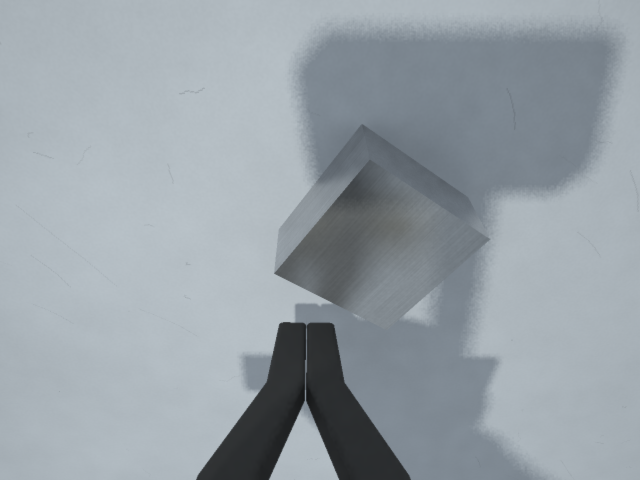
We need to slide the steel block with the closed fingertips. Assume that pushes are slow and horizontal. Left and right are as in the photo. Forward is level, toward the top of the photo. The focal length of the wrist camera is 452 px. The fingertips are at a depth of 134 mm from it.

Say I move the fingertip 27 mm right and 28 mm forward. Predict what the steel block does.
It slides, and turns counterclockwise by about 40° (seen from above).

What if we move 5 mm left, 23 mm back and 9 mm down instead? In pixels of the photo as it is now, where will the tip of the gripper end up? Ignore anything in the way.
(293, 360)

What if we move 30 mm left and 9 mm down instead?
(210, 314)
